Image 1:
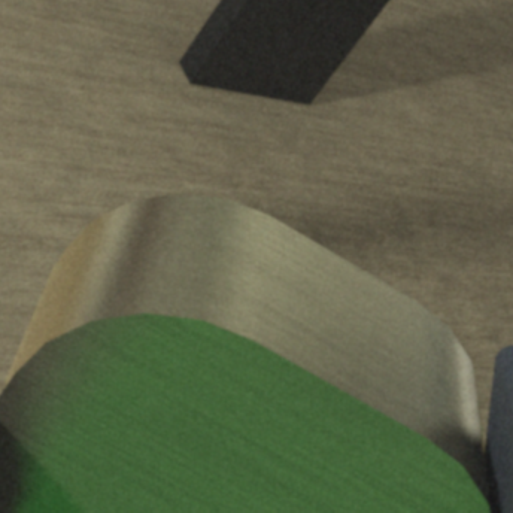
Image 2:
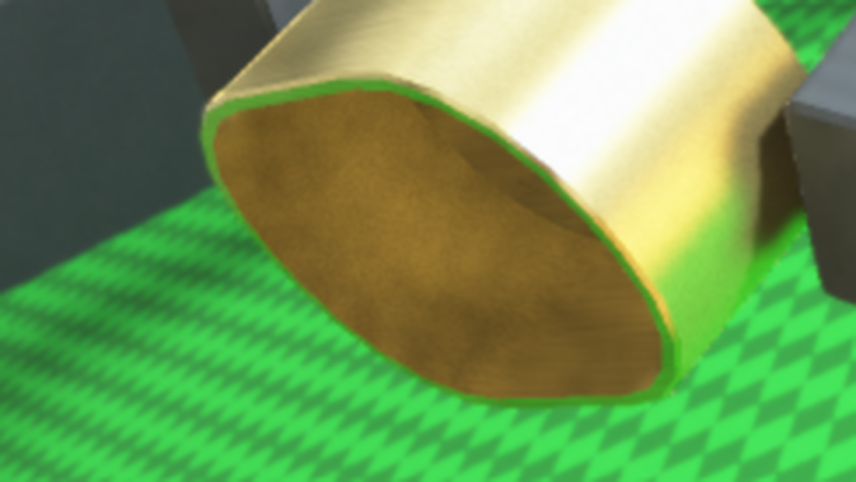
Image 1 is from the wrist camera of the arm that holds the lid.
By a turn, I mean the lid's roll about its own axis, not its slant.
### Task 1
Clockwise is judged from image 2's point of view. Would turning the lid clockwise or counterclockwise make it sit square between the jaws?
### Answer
Clockwise
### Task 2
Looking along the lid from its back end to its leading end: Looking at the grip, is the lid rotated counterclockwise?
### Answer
No
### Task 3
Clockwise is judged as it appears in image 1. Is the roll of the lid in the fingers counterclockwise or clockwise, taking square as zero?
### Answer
Clockwise
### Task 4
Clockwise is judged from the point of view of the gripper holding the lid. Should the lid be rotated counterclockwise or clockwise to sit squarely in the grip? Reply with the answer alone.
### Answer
Counterclockwise
